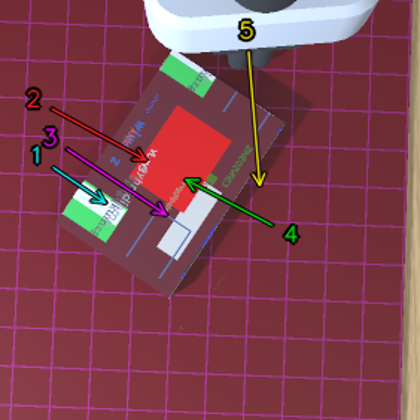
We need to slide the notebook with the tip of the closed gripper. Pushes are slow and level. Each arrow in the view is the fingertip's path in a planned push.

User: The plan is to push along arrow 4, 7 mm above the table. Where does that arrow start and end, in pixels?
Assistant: From (272, 225) to (186, 179)

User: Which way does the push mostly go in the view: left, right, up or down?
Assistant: left

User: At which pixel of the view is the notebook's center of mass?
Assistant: (170, 173)

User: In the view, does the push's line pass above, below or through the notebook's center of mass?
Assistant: Through it

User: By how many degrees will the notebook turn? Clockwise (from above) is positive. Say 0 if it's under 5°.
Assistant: 0
